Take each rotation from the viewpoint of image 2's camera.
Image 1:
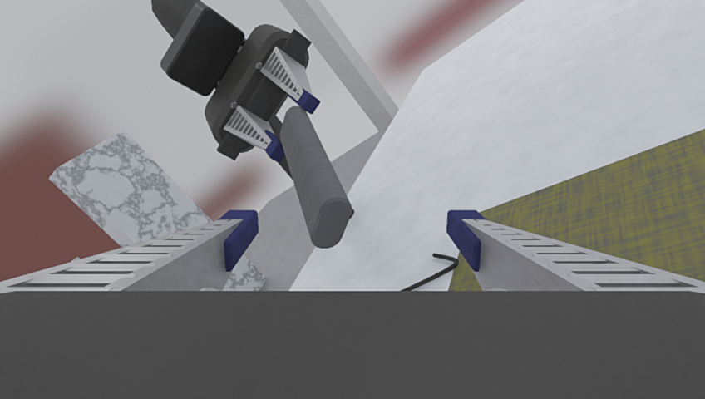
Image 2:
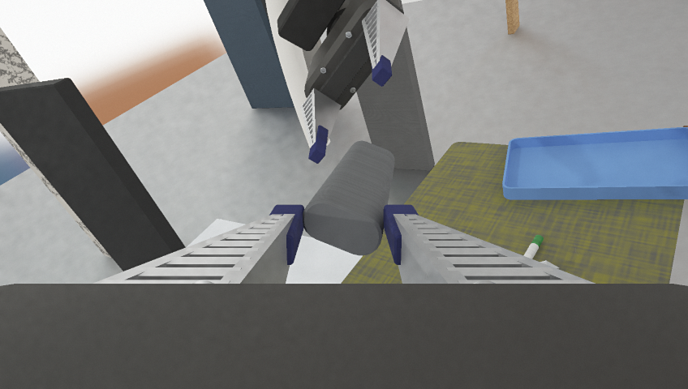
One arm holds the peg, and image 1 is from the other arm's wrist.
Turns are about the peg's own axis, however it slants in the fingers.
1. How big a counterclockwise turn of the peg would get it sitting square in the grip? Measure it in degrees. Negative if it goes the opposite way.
20
